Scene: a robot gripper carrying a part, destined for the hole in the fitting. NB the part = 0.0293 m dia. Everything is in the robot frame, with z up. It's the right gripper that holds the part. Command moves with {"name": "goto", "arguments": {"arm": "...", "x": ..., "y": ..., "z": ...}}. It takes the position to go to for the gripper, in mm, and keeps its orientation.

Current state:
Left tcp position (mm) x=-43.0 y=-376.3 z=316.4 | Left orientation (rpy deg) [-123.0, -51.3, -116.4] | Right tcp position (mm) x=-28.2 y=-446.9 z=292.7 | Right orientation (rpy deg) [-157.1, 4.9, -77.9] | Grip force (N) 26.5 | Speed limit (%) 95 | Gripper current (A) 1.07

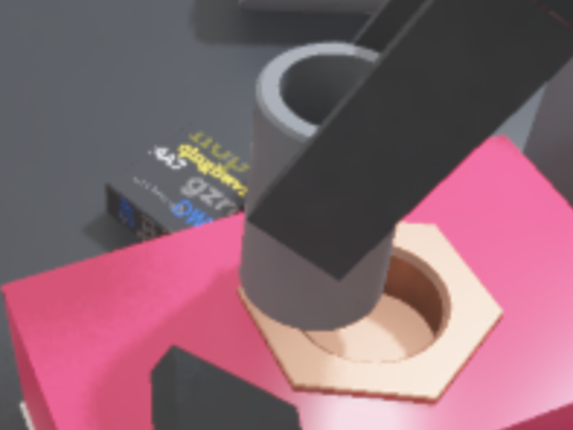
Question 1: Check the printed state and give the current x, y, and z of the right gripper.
x=-28.2 y=-446.9 z=292.7
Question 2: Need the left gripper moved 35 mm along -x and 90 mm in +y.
{"name": "goto", "arguments": {"arm": "left", "x": -78.0, "y": -286.3, "z": 316.4}}
